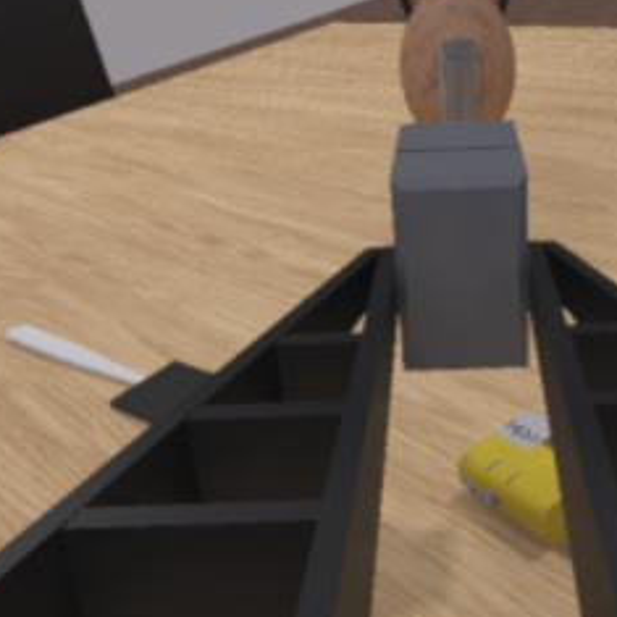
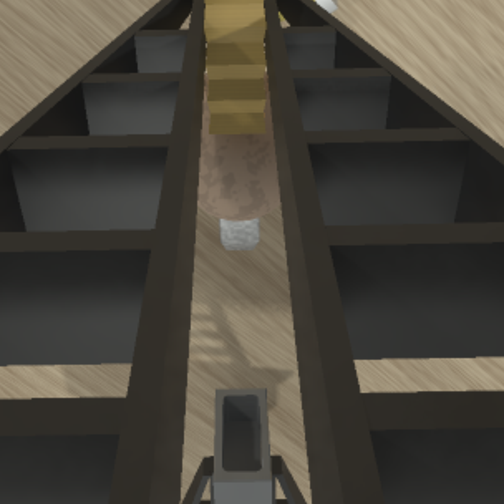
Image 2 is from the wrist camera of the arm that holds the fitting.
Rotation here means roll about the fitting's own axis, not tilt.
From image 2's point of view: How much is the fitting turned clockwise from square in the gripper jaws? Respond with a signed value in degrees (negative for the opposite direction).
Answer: 0

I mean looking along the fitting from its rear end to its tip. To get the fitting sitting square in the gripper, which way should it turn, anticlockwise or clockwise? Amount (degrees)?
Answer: 0°

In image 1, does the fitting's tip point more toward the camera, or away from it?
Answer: toward
